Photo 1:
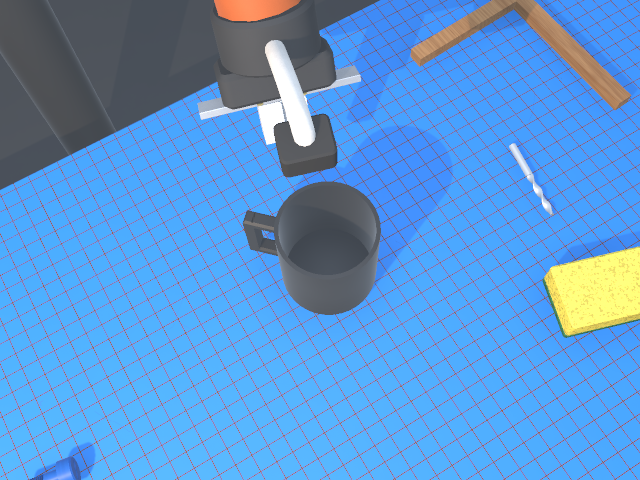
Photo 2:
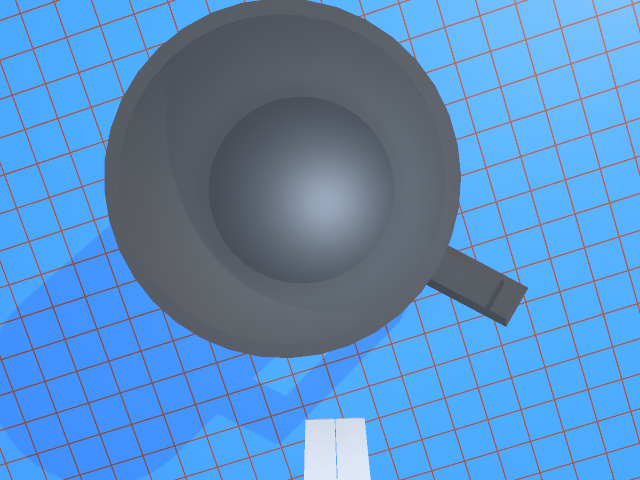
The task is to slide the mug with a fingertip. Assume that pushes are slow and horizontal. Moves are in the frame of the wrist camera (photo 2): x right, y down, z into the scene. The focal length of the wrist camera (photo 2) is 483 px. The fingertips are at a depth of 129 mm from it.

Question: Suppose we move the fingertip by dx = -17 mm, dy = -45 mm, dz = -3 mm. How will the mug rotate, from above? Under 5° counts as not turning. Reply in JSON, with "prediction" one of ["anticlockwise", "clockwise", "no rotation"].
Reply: {"prediction": "clockwise"}

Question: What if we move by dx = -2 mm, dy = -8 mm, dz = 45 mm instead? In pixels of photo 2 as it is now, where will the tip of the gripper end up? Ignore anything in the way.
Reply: (324, 360)
